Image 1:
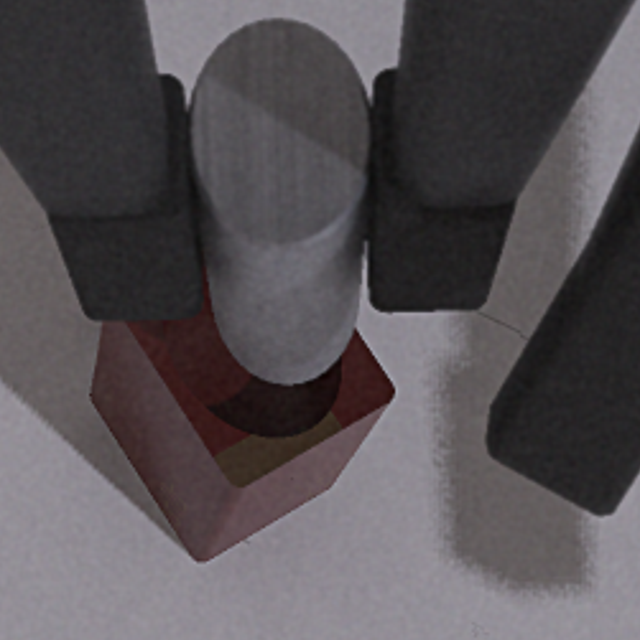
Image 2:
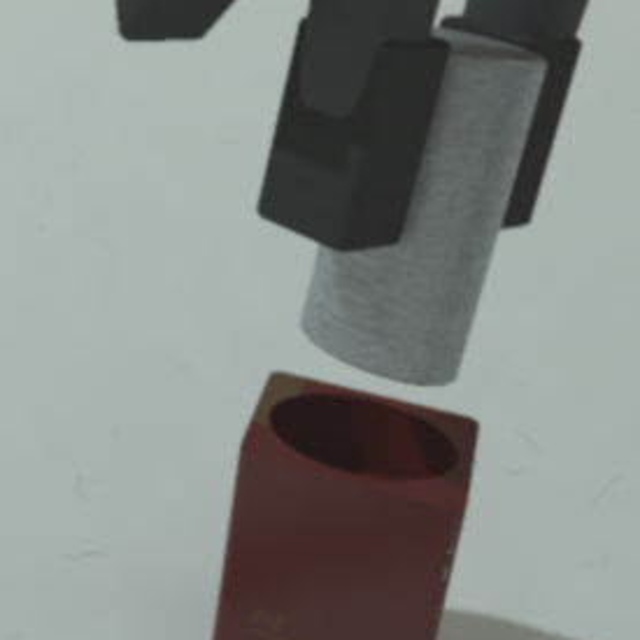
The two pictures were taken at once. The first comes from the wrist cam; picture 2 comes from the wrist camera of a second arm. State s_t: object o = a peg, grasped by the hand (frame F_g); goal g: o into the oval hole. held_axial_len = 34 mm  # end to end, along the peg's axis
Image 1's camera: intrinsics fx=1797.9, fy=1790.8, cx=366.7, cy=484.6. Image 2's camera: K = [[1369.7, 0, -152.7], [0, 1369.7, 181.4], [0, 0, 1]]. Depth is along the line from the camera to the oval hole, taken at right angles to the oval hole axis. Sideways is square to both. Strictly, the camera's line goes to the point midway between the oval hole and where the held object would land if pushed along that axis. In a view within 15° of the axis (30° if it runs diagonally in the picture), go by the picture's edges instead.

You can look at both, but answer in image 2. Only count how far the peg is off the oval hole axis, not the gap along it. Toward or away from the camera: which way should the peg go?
Away from the camera
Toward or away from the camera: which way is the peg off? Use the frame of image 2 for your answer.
Toward the camera
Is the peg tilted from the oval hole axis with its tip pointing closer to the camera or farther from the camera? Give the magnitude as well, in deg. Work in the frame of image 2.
9 degrees closer
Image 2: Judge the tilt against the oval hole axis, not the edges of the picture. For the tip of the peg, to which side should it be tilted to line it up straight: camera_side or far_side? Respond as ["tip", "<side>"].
["tip", "far_side"]
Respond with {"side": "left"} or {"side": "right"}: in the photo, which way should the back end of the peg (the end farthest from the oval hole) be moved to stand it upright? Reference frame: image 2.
{"side": "left"}
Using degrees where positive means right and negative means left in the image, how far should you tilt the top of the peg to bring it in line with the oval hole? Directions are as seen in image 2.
-4°
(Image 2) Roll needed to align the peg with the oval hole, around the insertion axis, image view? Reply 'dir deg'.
ccw 31
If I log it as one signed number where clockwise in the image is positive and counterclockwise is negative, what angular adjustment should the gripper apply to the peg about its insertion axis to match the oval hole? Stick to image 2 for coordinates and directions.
-31°
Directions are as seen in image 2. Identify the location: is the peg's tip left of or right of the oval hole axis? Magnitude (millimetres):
0.2 mm left
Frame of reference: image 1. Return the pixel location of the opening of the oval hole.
(252, 341)
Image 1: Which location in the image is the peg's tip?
(285, 290)
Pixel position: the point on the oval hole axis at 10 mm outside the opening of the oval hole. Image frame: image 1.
(268, 303)
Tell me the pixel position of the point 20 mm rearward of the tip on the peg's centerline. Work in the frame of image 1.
(282, 204)
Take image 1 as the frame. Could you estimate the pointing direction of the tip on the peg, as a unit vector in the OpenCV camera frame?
[-0.03, 0.22, 0.97]
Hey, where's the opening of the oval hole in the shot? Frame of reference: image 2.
(361, 435)
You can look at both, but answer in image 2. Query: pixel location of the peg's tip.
(375, 351)
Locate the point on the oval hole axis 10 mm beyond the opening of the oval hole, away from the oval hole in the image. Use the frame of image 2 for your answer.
(375, 357)
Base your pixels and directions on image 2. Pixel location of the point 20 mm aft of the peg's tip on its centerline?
(422, 172)
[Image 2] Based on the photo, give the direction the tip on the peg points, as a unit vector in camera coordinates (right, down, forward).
[-0.12, 0.94, 0.30]
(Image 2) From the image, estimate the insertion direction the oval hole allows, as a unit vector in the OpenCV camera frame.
[0.00, 0.91, 0.42]
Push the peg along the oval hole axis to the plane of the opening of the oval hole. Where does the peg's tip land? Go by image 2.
(358, 442)
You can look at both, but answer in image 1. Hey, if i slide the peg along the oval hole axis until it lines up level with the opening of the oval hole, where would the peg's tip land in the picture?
(266, 334)
